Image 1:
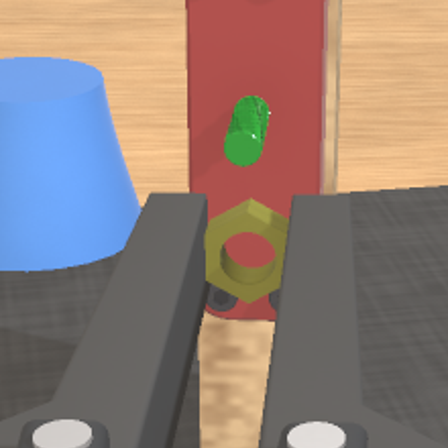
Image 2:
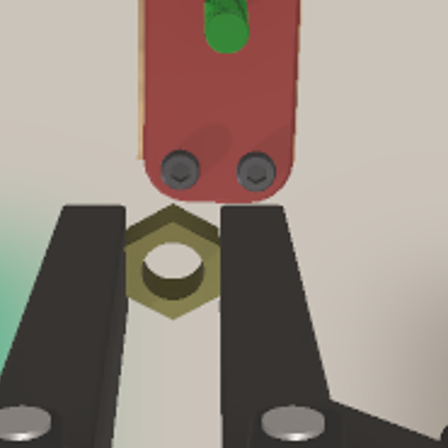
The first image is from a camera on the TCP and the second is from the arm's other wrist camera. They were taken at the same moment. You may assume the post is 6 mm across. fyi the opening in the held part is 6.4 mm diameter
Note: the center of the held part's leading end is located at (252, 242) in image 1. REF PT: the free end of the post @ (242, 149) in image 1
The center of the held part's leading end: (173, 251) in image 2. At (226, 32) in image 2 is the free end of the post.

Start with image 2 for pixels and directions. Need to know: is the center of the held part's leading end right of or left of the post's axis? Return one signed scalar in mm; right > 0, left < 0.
-6.1
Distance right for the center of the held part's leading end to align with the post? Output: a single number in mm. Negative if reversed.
6.1
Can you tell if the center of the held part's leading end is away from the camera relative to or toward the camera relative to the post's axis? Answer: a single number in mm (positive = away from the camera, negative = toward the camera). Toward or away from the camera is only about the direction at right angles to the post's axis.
9.0
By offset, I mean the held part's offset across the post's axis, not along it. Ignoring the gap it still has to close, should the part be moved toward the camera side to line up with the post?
Yes
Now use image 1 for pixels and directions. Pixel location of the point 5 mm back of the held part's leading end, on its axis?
(247, 258)
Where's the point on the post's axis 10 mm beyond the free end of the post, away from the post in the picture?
(236, 172)
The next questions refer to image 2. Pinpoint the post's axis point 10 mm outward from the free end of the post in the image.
(227, 52)
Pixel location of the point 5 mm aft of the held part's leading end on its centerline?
(172, 271)
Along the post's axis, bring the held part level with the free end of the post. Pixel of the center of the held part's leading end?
(180, 98)
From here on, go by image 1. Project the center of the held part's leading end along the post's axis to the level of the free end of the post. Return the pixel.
(282, 94)
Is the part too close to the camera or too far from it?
Too close
